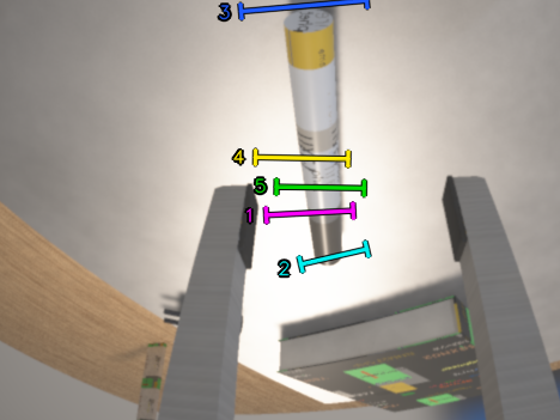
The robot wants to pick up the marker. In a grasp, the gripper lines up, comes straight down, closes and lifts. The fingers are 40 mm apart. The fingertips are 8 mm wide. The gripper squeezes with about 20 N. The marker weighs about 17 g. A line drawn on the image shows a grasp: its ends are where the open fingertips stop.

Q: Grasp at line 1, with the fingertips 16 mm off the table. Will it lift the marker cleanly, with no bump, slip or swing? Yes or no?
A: No
